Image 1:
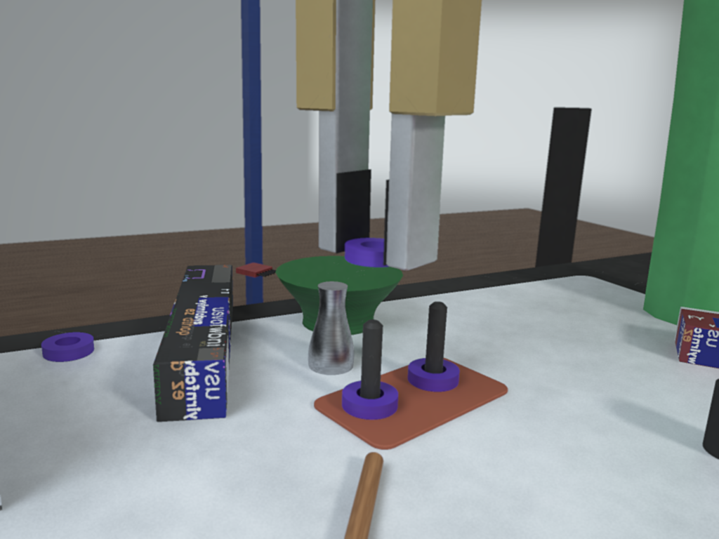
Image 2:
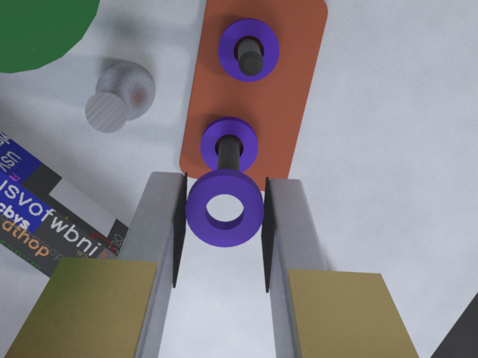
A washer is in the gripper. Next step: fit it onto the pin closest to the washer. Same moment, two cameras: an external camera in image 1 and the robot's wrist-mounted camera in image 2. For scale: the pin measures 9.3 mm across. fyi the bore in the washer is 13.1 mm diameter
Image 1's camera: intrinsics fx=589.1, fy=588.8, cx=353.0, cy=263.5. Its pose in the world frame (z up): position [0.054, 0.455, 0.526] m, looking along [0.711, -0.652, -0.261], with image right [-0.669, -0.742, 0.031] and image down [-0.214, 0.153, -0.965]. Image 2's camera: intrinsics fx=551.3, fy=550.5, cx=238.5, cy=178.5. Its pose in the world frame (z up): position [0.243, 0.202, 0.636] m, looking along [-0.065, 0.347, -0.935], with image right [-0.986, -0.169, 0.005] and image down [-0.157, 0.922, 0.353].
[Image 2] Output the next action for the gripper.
It's lined up and straight, so push it straight on.
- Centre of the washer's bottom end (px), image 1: (374, 259)
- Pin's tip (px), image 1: (373, 321)
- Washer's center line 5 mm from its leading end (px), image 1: (375, 248)
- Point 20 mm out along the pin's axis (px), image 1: (375, 279)
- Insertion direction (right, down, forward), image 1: [-0.03, 0.96, 0.26]
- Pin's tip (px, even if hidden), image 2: (228, 175)
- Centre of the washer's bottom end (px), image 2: (225, 204)
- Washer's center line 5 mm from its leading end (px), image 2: (224, 210)
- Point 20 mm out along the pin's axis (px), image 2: (227, 194)
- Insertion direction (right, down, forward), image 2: [-0.01, -0.35, 0.94]
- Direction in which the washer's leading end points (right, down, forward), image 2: [0.00, -0.35, 0.94]
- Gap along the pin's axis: 29.0 mm
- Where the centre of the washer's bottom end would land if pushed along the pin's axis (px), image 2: (226, 175)
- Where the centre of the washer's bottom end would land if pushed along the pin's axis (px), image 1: (372, 321)
